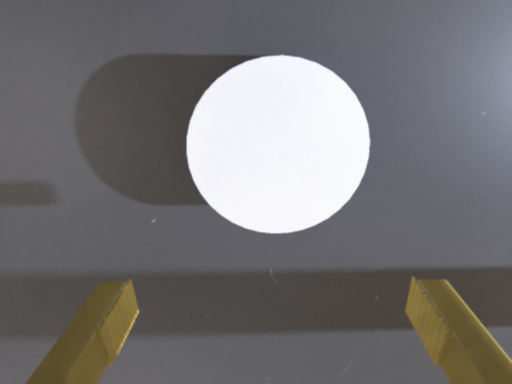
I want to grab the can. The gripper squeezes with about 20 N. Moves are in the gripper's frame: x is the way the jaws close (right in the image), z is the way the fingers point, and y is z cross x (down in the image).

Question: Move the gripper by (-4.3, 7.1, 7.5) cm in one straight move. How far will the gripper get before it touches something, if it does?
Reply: All the way

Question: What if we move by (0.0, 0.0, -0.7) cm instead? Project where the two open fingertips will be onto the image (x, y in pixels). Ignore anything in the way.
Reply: (127, 309) and (417, 308)

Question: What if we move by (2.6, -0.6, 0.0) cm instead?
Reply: (206, 280) and (490, 278)

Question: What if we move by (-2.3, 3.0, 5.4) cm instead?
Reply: (142, 270) and (314, 268)

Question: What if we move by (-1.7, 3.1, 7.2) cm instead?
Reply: (162, 252) and (320, 251)

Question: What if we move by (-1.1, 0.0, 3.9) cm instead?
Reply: (143, 237) and (347, 235)

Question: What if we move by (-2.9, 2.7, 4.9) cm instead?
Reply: (125, 270) and (304, 269)

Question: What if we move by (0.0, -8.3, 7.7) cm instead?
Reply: (165, 44) and (368, 37)
